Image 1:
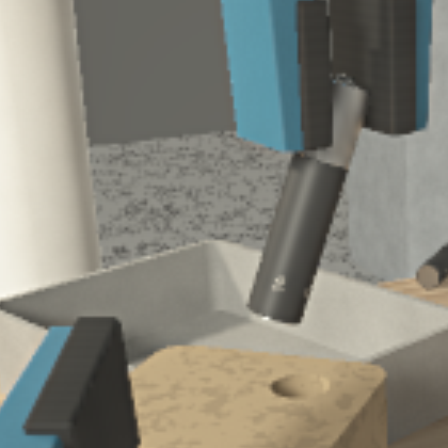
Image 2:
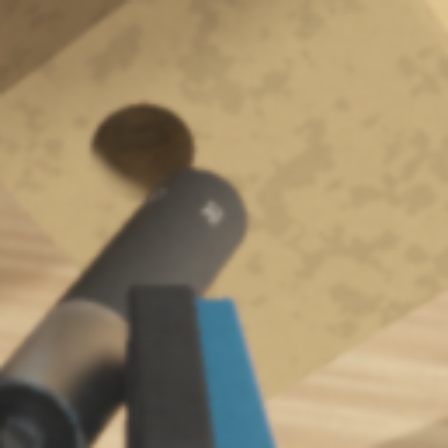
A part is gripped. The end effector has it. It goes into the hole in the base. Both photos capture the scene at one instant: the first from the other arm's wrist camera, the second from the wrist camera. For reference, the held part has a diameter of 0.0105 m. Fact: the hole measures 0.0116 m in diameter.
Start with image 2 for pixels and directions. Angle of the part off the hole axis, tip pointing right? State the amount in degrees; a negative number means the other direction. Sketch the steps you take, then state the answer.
Tip at [200, 213]
30 mm back along its center line: [88, 353]
If it were straight, that would be at [223, 369]
The difference has a component of 132.2 px left
At about 11.36 px/mm, that's 132.2 / 11.36 = 11.6 mm
Its back end leans asin(11.6 / 30) = 23° that way, so its tip points right
=> 23
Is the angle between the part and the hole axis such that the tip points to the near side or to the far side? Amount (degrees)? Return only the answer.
Far side, 4°
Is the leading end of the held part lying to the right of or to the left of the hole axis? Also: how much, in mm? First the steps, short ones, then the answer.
Tip at [200, 213], hole at [142, 152]
Gap along the axis ≈ 15.6 mm
Pushed straight in, it lands at [190, 148]
Its miss has a component of 48.1 px right
Scale that way ≈ 9.23 px/mm
Offset = 48.1 / 9.23 = 5.2 mm
=> Right, 5.2 mm
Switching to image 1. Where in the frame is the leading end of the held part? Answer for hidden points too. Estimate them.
[273, 316]
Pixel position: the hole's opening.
[300, 385]
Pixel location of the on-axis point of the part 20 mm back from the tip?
[305, 212]
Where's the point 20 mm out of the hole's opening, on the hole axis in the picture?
[294, 287]
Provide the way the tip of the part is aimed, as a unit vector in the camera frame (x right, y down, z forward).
[-0.31, 0.93, 0.18]
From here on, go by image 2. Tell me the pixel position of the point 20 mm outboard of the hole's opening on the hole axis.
[150, 238]
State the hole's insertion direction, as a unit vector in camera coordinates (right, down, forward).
[0.01, -0.55, 0.83]
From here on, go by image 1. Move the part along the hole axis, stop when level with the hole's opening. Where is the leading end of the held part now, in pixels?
[278, 393]
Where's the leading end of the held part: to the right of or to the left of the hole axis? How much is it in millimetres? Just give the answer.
Left, 4.3 mm
